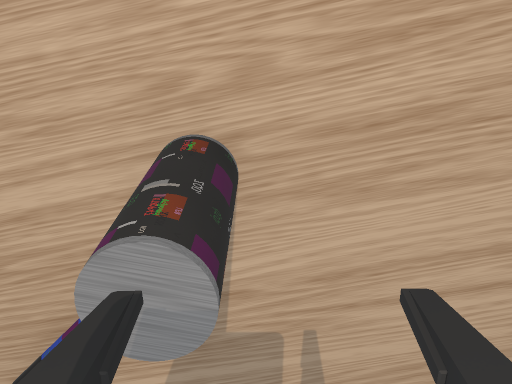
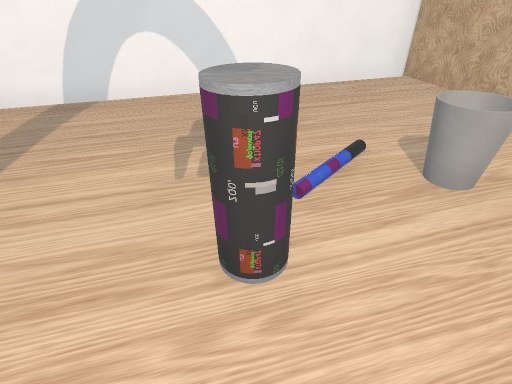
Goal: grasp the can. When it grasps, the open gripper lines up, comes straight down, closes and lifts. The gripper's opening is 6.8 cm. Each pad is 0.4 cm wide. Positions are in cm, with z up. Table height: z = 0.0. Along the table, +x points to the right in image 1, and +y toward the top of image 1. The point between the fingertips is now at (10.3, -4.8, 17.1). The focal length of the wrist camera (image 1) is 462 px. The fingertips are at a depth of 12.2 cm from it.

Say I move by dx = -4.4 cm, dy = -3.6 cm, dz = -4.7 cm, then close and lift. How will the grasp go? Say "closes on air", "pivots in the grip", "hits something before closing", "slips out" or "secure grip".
secure grip
